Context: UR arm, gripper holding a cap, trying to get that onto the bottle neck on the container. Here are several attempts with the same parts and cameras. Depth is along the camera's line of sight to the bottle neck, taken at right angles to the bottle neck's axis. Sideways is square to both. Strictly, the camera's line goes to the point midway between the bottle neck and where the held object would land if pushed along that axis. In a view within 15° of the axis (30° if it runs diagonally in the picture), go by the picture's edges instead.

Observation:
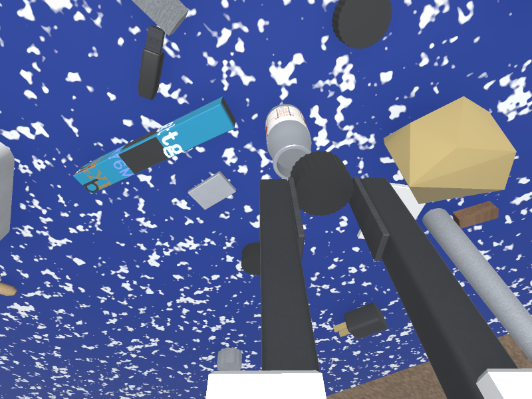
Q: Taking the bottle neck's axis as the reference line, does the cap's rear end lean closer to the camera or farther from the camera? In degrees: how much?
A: 0 deg
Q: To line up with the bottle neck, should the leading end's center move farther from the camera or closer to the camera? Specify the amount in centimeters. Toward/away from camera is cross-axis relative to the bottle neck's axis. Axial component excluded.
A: closer, 0.6 cm
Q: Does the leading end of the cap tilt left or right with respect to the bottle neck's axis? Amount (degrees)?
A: left, 1 deg
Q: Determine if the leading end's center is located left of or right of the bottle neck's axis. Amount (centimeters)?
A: right, 1.0 cm
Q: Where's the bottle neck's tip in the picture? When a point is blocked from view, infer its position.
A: [293, 163]
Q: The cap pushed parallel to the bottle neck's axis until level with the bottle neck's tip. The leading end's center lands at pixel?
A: [314, 167]
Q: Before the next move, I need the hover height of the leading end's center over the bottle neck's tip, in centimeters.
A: 0.8 cm

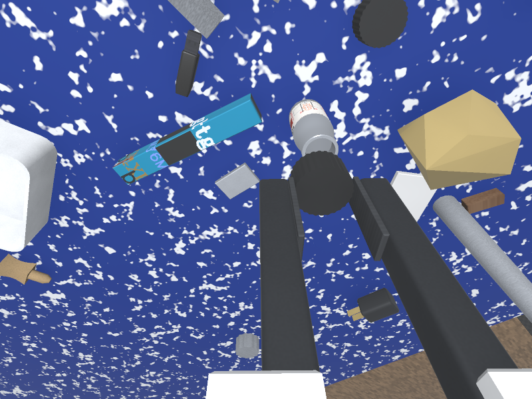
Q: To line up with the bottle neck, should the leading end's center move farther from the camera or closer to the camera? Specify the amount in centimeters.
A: farther, 0.4 cm
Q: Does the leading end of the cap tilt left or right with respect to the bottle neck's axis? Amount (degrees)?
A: 0 deg
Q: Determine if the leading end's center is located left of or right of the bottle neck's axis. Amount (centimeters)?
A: left, 0.6 cm
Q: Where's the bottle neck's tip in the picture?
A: [320, 151]
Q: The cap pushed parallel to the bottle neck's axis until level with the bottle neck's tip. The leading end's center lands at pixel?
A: [309, 150]
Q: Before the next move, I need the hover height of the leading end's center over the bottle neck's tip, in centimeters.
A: 2.7 cm

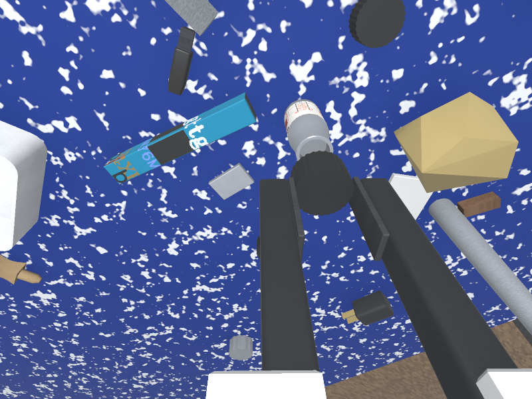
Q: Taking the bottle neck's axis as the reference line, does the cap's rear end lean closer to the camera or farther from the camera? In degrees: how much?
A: 0 deg
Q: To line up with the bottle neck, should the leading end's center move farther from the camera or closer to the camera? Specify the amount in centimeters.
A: farther, 0.1 cm
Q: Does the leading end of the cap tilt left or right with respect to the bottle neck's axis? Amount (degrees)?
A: 0 deg
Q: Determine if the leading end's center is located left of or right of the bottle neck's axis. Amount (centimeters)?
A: left, 0.2 cm
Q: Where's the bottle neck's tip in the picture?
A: [314, 153]
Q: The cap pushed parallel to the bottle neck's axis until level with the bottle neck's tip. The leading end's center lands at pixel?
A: [310, 153]
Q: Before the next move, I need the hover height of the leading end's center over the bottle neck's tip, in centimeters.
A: 2.4 cm

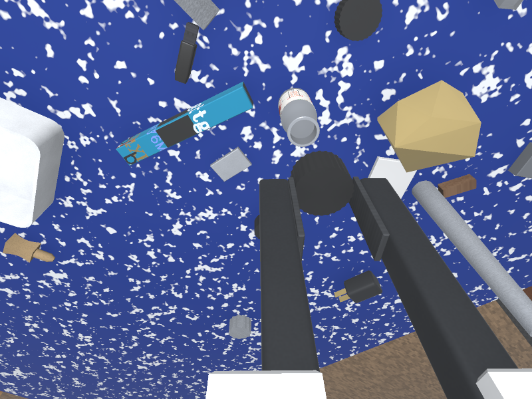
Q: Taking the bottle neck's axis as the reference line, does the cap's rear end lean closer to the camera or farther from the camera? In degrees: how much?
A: 0 deg
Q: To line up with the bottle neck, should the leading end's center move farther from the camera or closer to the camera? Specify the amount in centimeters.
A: 0.0 cm
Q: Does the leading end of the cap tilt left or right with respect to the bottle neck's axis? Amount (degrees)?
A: 0 deg
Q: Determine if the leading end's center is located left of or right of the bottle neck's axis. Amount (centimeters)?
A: 0.0 cm
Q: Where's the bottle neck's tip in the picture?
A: [303, 132]
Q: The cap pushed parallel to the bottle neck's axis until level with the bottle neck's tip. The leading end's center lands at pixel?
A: [303, 132]
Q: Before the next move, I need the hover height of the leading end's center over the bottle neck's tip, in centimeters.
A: 5.3 cm

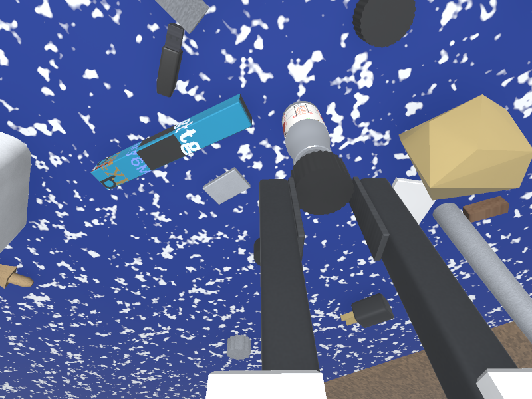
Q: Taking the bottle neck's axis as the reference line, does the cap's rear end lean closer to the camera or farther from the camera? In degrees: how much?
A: 0 deg
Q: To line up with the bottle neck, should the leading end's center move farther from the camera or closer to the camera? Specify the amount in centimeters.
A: 0.0 cm
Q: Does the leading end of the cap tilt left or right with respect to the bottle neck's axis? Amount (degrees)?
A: 0 deg
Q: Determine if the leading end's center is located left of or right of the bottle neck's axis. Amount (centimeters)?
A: 0.0 cm
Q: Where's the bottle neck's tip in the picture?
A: [314, 163]
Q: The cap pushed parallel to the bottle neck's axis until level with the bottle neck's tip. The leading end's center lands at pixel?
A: [314, 163]
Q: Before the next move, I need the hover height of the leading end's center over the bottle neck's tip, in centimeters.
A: 1.0 cm
